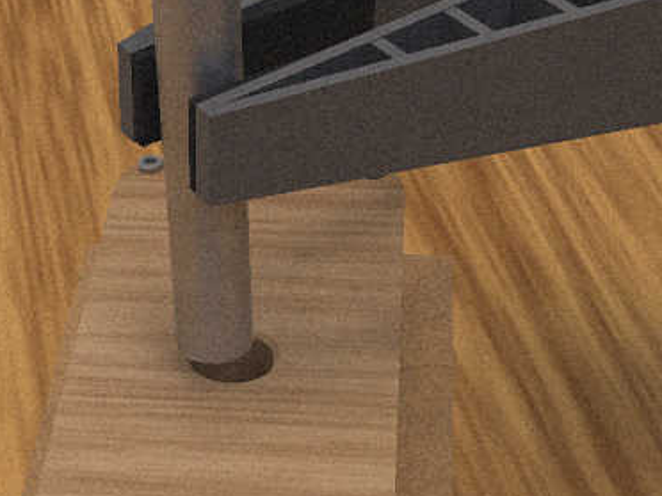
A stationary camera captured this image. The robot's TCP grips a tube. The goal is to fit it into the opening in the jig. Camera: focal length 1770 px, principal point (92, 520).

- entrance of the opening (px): (233, 354)
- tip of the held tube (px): (214, 341)
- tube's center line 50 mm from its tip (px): (197, 21)
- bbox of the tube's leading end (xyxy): [176, 319, 253, 363]
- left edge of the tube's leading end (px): (176, 343)
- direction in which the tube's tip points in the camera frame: [0.09, 0.76, 0.65]
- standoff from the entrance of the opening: 4.1 mm
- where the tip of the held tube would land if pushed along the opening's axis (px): (215, 363)
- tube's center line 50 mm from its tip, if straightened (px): (207, 27)
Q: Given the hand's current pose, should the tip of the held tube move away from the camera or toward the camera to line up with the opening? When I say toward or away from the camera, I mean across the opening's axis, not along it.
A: away
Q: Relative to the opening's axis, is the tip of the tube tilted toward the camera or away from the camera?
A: toward
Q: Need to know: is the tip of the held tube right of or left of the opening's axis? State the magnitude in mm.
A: left, 2.7 mm
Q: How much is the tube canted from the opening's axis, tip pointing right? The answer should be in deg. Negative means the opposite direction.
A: 1
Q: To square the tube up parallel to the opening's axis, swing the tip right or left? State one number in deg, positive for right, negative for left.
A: -1
